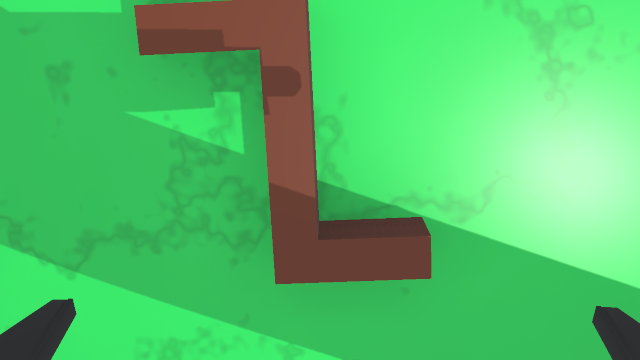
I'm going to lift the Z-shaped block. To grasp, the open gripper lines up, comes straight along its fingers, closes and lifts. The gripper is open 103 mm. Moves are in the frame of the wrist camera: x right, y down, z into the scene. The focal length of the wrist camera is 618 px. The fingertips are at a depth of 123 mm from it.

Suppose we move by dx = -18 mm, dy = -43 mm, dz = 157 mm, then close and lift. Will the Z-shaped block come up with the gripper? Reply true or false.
true

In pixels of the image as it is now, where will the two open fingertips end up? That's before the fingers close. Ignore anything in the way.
(171, 141) and (398, 143)

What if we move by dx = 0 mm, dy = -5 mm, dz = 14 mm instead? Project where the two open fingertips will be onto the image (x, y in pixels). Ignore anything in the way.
(99, 271) and (565, 277)

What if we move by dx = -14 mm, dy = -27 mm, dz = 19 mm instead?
(46, 174) and (493, 178)

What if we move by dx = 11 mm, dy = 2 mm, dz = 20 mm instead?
(157, 298) and (603, 304)

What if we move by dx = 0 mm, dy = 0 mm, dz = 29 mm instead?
(122, 281) and (540, 287)
